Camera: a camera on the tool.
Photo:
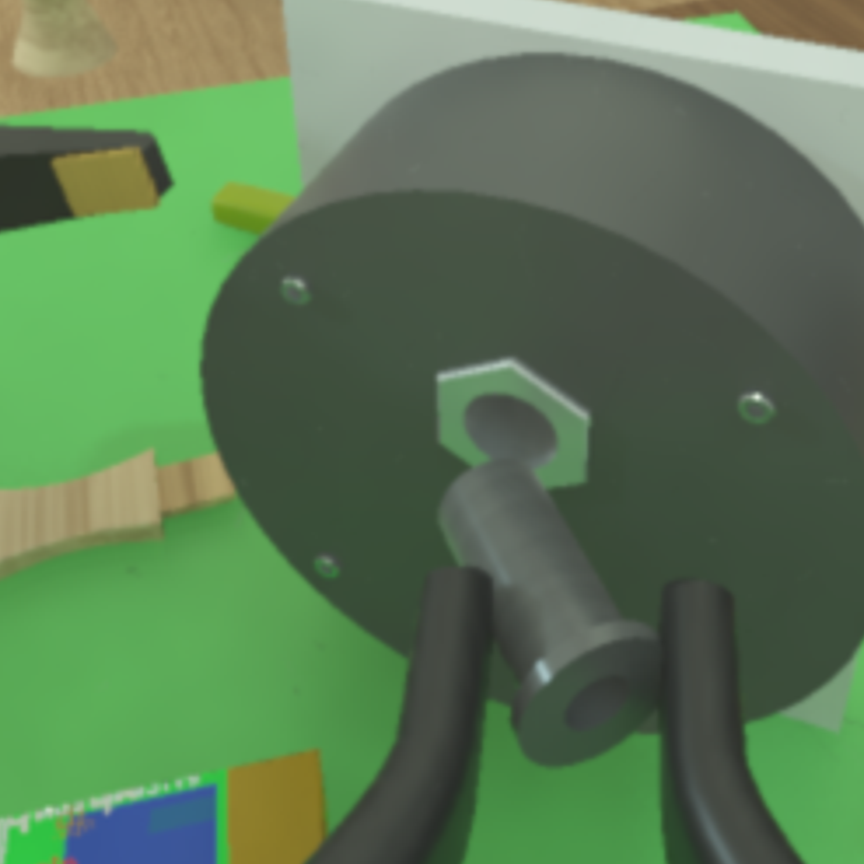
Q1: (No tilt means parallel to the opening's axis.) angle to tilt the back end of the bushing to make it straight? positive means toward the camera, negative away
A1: -20°

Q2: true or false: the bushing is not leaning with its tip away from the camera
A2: false

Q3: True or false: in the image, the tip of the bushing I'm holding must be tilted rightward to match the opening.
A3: True

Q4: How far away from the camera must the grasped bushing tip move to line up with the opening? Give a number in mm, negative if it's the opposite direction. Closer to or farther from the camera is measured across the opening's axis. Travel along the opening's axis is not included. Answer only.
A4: 1.1
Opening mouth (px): (510, 431)
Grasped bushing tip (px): (489, 500)
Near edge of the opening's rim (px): (525, 400)
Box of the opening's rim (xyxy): [463, 392, 557, 469]
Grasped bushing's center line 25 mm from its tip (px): (584, 679)
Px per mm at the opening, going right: 8.1
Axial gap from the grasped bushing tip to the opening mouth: 11.3 mm
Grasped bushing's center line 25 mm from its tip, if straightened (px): (395, 694)
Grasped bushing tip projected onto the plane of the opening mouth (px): (522, 431)
